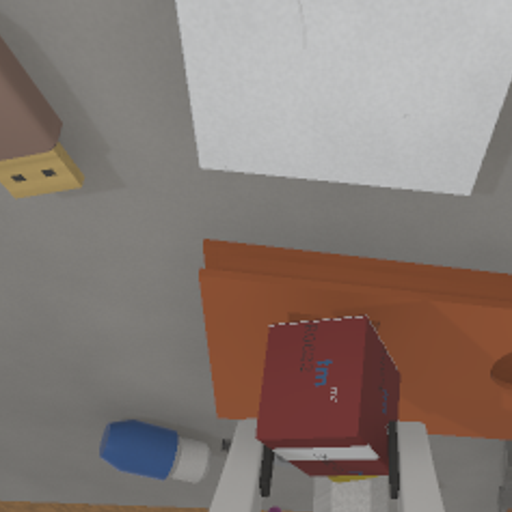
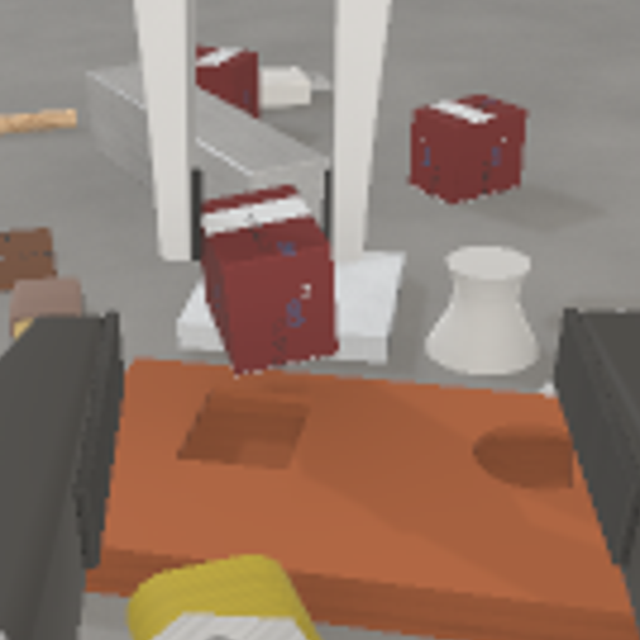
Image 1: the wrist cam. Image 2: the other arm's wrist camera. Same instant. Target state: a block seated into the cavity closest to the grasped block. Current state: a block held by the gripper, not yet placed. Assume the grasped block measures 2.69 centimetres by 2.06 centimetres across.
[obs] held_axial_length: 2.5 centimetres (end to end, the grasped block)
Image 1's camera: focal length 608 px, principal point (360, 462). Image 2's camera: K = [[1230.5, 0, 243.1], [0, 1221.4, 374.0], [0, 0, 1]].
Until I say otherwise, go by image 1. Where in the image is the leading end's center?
(339, 349)
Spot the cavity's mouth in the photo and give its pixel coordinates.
(328, 350)
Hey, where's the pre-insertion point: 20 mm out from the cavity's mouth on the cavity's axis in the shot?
(326, 420)
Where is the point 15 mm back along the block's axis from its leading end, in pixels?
(334, 414)
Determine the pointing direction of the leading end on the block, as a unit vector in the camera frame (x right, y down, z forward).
[0.07, -0.96, 0.28]
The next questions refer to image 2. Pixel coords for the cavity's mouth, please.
(247, 426)
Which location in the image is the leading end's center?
(270, 330)
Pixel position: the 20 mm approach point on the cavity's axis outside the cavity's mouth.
(245, 334)
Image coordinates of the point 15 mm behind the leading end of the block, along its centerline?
(264, 267)
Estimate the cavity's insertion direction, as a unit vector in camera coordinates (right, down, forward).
[0.02, 0.87, 0.48]
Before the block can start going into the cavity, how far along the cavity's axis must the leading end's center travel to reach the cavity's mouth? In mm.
11.8 mm
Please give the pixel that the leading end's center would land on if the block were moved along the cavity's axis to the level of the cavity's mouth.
(271, 381)
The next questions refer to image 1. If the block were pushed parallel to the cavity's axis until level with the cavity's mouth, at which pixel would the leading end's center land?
(340, 305)
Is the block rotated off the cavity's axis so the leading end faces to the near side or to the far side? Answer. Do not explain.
near side
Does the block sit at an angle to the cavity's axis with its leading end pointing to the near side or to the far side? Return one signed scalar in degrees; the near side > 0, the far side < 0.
7.3
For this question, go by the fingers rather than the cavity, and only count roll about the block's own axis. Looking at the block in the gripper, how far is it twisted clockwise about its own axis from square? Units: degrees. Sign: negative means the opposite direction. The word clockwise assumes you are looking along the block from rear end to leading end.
-18.6
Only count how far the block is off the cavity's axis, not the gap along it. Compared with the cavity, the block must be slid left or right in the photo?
Left
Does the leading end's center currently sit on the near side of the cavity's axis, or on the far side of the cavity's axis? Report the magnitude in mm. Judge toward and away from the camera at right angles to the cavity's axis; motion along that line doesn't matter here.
18.1 mm to the near side
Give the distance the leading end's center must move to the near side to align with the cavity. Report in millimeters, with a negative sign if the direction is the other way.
-18.1
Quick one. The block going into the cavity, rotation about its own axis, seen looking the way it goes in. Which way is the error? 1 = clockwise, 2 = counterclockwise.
2
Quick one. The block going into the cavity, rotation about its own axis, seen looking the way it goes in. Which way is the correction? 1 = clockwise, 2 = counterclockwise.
1
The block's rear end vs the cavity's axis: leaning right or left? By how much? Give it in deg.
3.3 degrees left
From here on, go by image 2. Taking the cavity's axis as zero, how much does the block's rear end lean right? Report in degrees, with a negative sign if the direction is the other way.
-4.2
